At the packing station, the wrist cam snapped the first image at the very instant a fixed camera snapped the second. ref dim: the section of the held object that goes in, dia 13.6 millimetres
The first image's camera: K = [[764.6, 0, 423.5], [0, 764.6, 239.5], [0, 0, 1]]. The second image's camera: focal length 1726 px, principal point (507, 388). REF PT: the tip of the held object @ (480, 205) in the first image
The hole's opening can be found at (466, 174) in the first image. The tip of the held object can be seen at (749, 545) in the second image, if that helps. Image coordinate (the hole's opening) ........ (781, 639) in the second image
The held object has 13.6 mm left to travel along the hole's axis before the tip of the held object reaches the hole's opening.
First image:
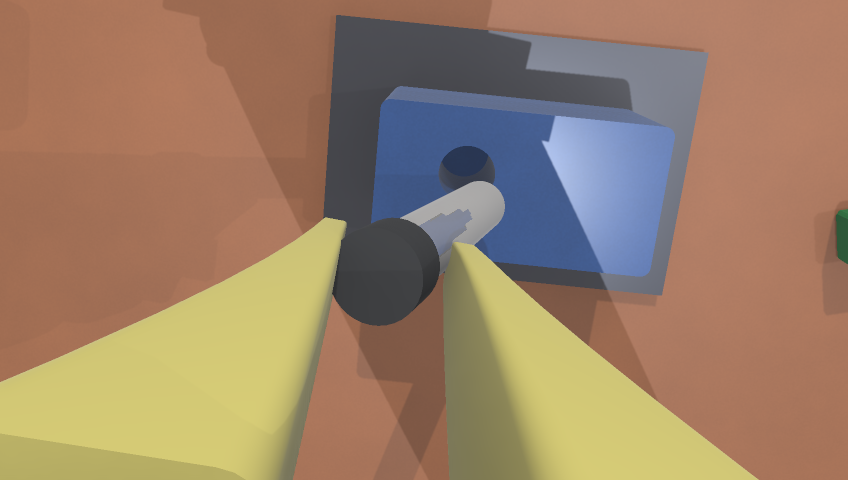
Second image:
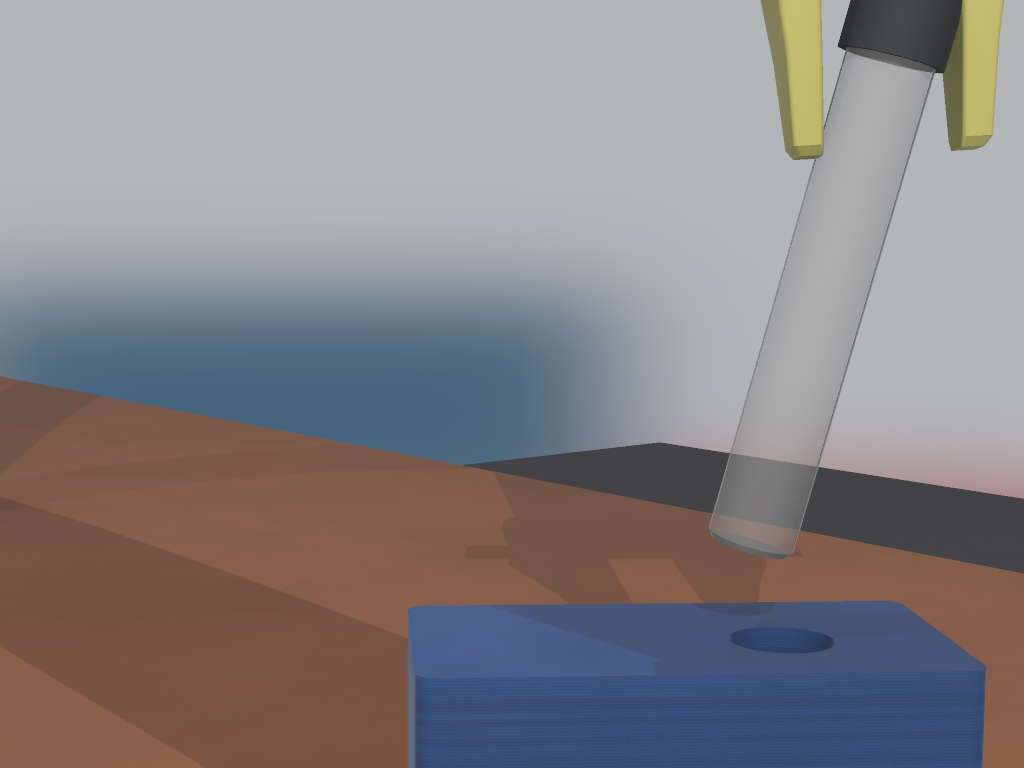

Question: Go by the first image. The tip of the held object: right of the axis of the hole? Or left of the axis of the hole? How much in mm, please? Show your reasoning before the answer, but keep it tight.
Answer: Tip at (480, 205), hole at (466, 174)
Gap along the axis ≈ 13.6 mm
Pushed straight in, it lands at (478, 195)
Its miss has a component of 12.3 px right
Scale that way ≈ 3.48 px/mm
Offset = 12.3 / 3.48 = 3.5 mm
Answer: Right, 3.5 mm
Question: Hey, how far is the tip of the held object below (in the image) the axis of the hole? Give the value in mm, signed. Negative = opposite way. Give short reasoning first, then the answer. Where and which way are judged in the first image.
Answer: Tip at (480, 205), hole at (466, 174)
Gap along the axis ≈ 13.6 mm
Pushed straight in, it lands at (478, 195)
Its miss has a component of 21.0 px down in the image
Scale that way ≈ 3.42 px/mm
Offset = 21.0 / 3.42 = 6.1 mm
Answer: +6.1
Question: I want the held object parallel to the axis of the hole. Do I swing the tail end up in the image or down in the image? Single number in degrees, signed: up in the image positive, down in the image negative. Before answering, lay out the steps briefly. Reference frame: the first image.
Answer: Tip at (480, 205)
50 mm back along its center line: (434, 237)
If it were straight, that would be at (490, 258)
The difference has a component of 19.2 px up in the image
At about 4.6 px/mm, that's 19.2 / 4.6 = 4.2 mm
Its tail end leans asin(4.2 / 50) = 5° that way, so its tip points down in the image
Answer: -5
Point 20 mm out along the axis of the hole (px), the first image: (468, 187)
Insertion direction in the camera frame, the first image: [0.03, -0.27, 0.96]
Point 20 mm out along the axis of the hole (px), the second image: (785, 511)
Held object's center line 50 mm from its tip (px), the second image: (839, 235)
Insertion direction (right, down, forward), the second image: [-0.01, 0.99, 0.11]
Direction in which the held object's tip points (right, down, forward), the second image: [-0.25, 0.96, 0.14]
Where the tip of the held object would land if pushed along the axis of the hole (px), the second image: (747, 631)
